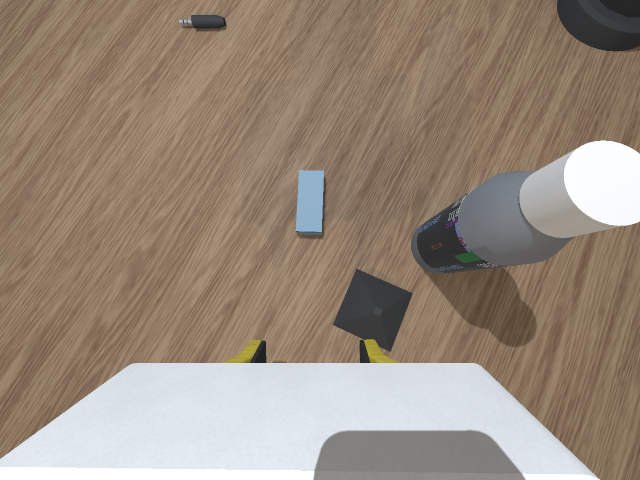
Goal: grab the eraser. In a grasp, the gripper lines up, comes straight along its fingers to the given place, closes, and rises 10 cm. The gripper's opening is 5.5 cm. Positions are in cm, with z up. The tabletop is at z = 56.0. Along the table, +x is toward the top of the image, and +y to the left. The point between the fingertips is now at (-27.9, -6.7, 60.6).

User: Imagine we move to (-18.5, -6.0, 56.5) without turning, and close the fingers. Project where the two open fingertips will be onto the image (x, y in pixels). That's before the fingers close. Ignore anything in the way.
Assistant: (273, 216) and (341, 214)

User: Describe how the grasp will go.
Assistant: It's held firmly, and lifts cleanly.
